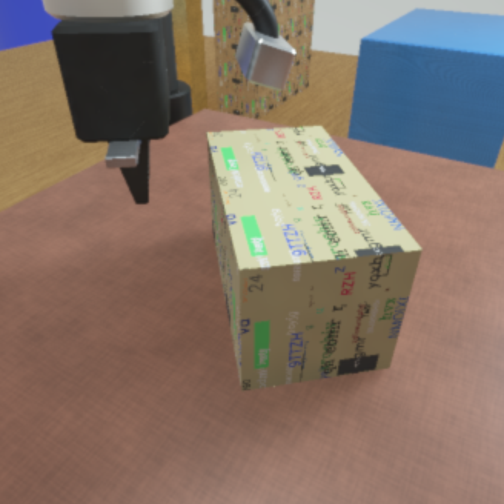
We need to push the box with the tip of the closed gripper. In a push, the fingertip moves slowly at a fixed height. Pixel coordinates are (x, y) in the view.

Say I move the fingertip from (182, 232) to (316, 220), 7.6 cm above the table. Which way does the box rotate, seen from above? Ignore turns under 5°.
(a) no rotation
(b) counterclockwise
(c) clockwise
b

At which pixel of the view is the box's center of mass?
(287, 237)

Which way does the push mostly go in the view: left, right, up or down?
right
